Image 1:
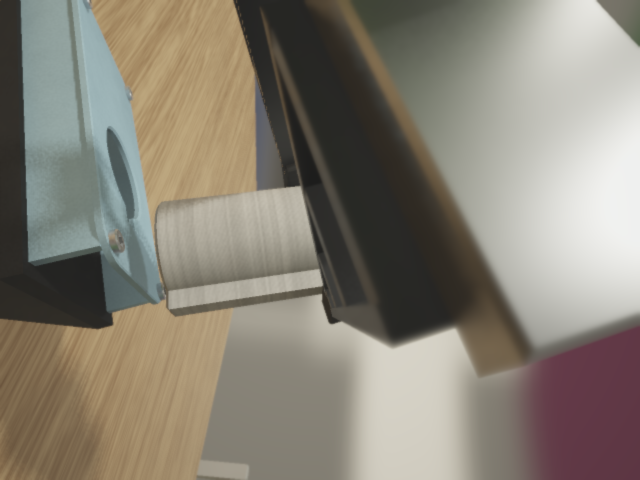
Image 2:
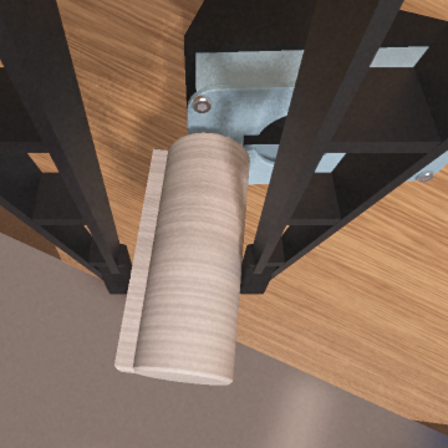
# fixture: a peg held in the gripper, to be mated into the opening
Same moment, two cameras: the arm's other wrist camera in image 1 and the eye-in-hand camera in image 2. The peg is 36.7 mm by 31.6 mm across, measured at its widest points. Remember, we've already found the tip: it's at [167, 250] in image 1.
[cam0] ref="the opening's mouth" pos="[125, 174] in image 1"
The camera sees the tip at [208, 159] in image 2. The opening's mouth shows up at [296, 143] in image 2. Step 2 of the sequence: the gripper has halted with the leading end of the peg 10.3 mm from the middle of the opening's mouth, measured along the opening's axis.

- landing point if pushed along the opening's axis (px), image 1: [133, 258]
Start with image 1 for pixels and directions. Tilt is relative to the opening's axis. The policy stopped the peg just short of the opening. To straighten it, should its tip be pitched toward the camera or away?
Its tip should be pitched toward the camera.
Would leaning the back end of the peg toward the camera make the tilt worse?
Yes
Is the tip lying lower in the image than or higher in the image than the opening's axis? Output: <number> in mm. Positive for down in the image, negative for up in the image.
28.0
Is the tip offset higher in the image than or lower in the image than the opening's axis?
lower
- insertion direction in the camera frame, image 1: [-0.95, 0.24, -0.20]
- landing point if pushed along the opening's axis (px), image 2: [207, 137]
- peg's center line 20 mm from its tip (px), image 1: [230, 242]
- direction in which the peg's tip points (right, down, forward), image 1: [-0.98, 0.13, -0.15]
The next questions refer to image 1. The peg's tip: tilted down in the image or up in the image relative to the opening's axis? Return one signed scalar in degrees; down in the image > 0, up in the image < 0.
-6
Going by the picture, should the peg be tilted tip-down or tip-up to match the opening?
tip-down
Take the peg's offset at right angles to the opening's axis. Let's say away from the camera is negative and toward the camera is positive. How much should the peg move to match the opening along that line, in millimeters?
-22.9 mm
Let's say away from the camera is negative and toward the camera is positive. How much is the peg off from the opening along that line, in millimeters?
+22.9 mm
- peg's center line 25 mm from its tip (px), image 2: [201, 216]
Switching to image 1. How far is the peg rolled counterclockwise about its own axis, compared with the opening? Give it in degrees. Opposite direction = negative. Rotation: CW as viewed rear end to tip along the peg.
-2
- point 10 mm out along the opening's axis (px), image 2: [299, 164]
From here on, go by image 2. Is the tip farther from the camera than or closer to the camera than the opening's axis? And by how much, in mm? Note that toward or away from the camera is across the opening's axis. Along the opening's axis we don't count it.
11.0 mm closer
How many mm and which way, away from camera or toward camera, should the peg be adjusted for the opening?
11.0 mm away from the camera.
